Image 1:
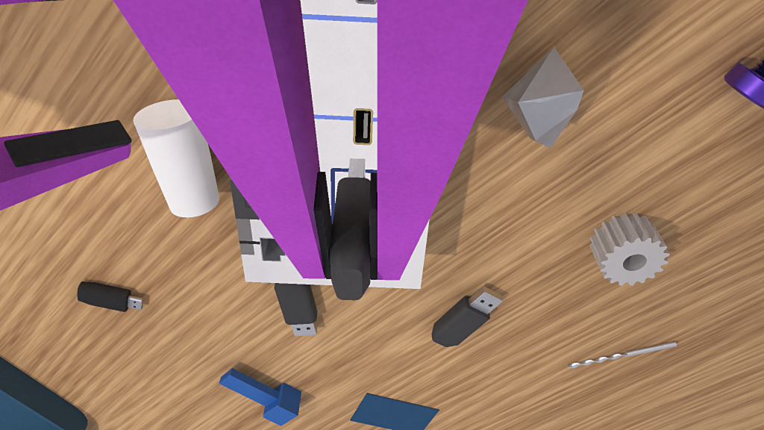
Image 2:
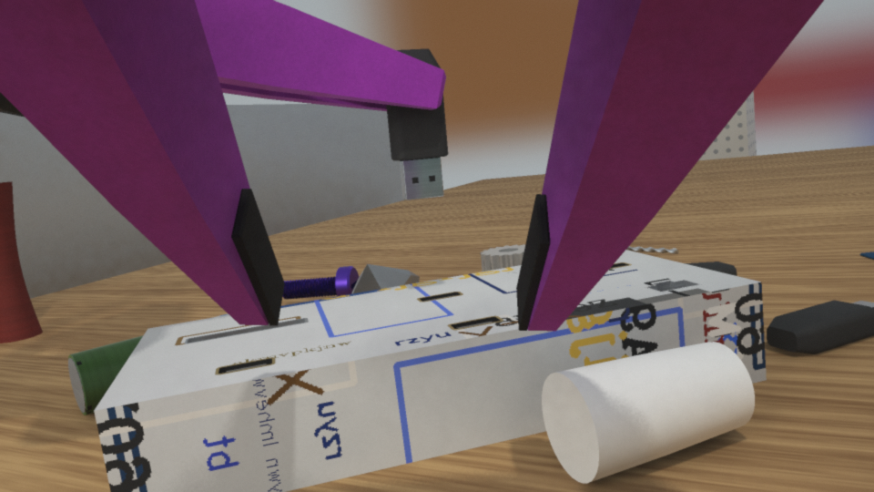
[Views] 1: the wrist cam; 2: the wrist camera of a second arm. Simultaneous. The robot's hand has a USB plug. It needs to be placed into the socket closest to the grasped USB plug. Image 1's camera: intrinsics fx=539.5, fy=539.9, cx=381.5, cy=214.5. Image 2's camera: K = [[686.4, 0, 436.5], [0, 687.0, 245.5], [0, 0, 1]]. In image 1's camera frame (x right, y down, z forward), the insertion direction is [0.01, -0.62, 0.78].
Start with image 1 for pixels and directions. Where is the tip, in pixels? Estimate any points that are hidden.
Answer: [357, 174]

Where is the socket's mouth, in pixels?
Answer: [362, 127]

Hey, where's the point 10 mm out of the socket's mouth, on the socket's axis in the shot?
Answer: [361, 142]

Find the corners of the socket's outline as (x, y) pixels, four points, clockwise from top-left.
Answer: [355, 110], [371, 110], [369, 143], [355, 142]

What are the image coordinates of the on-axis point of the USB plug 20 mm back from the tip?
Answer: [354, 218]

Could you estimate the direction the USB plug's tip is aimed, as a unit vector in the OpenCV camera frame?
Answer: [0.01, -0.65, 0.76]

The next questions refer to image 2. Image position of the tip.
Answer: [423, 197]

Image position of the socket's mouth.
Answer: [440, 296]

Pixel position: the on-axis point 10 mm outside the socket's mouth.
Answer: [436, 265]

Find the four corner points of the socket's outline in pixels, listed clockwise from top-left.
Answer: [418, 298], [456, 291], [461, 294], [422, 301]

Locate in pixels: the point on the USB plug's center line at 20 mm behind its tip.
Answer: [417, 131]

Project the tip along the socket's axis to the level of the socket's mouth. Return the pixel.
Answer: [435, 297]

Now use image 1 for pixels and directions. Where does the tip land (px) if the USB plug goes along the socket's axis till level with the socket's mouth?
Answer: [362, 123]

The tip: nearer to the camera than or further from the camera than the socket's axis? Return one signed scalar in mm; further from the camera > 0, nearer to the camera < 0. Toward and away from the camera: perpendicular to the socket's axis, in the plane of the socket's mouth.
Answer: -1.5

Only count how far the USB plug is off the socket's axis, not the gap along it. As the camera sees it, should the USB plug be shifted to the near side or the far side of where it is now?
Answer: the far side

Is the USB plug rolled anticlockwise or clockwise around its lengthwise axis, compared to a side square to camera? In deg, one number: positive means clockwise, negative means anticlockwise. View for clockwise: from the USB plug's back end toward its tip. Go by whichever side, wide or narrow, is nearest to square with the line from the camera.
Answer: -5

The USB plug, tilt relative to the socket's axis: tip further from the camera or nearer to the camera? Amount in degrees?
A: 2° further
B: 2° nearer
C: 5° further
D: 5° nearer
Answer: B

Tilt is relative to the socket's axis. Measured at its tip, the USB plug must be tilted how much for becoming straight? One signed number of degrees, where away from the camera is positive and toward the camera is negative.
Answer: +2°
